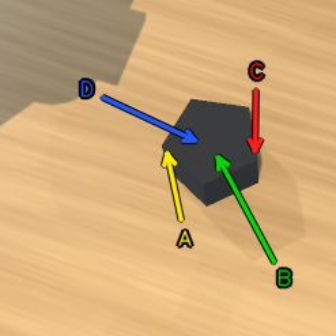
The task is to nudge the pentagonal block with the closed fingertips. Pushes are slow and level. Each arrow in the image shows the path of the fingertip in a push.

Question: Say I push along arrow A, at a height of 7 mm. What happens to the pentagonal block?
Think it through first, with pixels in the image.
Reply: The push goes from [181, 219] to [167, 153].
In the image, it goes mostly up.
The center of mass is at [214, 151].
The push's line passes left of the center of mass.
Pushing up, left of the center of mass, turns it clockwise.
Answer: It slides, and turns clockwise by about 35° (seen from above).
